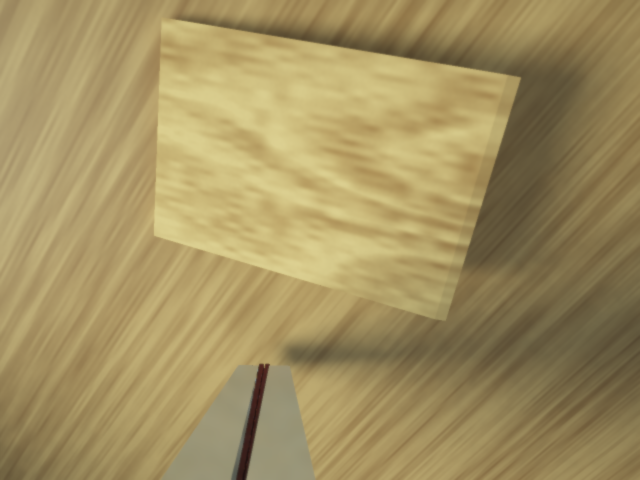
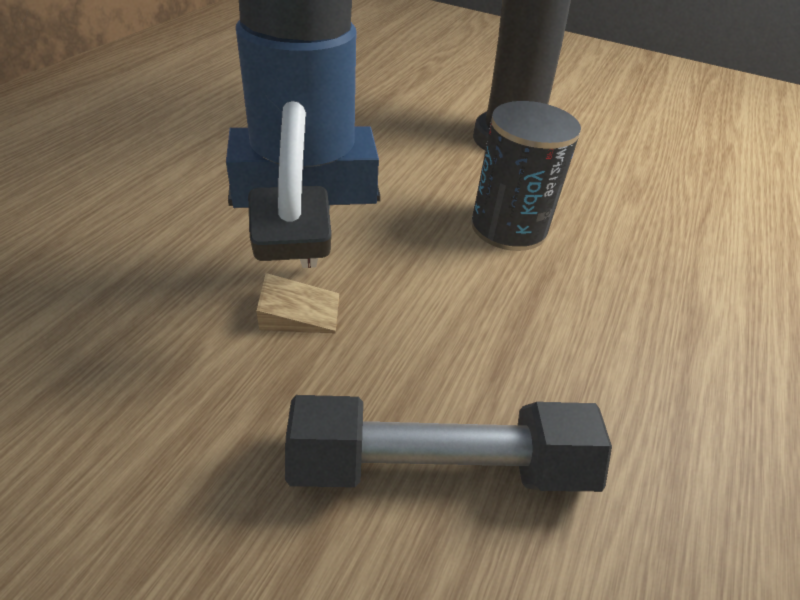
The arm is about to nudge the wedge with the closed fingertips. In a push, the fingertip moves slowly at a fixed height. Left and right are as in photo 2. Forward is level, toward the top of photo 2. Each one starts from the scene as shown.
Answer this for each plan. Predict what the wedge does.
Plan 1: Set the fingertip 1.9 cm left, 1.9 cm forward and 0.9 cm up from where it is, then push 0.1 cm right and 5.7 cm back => It slides, and turns counterclockwise by about 15° (seen from above).
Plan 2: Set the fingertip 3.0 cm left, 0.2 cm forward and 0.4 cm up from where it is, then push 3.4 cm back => It slides, and turns counterclockwise by about 10° (seen from above).
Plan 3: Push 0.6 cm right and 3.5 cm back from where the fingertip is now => It slides, and turns clockwise by about 10° (seen from above).
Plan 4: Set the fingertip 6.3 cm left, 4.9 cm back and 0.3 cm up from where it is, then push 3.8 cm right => It slides along with almost no turn.
